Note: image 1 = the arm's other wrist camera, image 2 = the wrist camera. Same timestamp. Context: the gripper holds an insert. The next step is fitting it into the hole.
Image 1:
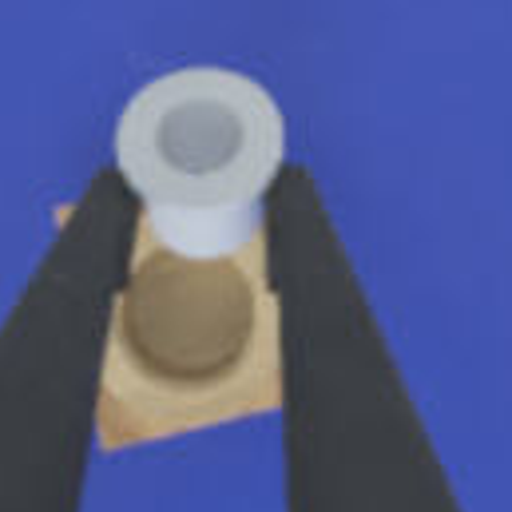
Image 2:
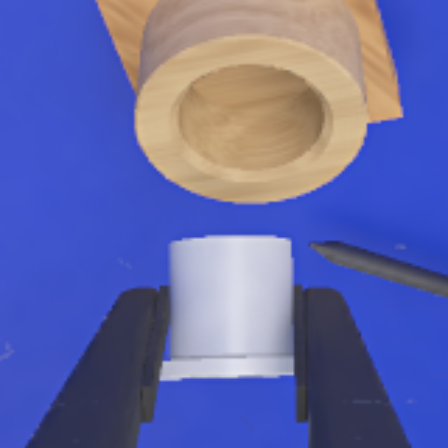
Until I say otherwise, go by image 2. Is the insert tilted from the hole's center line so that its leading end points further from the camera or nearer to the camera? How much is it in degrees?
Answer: 34 degrees nearer

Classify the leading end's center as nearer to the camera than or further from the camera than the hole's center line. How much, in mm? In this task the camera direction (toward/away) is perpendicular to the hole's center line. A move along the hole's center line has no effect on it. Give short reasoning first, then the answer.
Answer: Leading end at [230, 243], hole at [251, 125]
Gap along the axis ≈ 6.9 mm
Pushed straight in, it lands at [231, 204]
Its miss has a component of 78.6 px further from the camera
Scale that way ≈ 5.17 px/mm
Offset = 78.6 / 5.17 = 15.2 mm
Answer: 15.2 mm further

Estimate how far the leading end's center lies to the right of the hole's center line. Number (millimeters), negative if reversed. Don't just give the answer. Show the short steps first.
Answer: Leading end at [230, 243], hole at [251, 125]
Gap along the axis ≈ 6.9 mm
Pushed straight in, it lands at [231, 204]
Its miss has a component of 18.9 px to the left
Scale that way ≈ 7.4 px/mm
Offset = 18.9 / 7.4 = 2.6 mm
Answer: -2.6
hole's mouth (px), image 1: [187, 311]
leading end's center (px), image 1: [206, 205]
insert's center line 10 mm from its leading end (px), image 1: [202, 165]
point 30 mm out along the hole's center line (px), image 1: [172, 343]
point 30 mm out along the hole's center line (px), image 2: [250, 312]
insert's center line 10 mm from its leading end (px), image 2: [231, 319]
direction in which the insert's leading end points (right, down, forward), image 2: [-0.03, -0.95, 0.31]
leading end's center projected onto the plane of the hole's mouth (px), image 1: [208, 203]

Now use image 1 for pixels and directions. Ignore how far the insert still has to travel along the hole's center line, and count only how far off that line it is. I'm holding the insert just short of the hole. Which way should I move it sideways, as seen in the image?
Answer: Left.

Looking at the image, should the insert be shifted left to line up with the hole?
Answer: Yes
